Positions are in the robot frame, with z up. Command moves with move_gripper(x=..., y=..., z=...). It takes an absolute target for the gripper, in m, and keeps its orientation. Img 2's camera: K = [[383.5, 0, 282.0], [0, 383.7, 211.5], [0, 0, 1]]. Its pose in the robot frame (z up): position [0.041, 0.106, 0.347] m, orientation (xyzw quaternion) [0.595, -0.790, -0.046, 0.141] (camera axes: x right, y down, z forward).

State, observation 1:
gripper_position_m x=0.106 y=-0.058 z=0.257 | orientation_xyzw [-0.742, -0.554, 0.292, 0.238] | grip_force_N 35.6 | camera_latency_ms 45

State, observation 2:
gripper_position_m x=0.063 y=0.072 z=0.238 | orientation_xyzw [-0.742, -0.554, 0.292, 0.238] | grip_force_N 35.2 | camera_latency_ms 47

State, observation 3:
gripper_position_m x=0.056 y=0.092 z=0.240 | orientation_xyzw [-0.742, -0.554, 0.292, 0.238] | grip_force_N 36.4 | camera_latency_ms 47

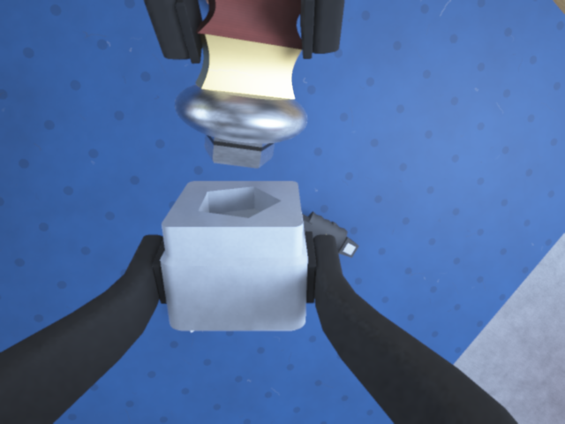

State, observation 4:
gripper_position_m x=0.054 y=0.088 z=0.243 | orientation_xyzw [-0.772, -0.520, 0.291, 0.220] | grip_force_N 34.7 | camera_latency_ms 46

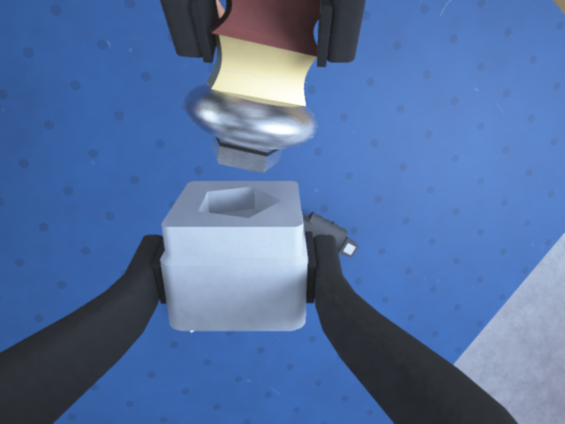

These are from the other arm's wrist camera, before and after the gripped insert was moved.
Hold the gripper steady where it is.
move_gripper(x=0.054, y=0.088, z=0.243)
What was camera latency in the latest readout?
46 ms
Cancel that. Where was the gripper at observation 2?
x=0.063 y=0.072 z=0.238
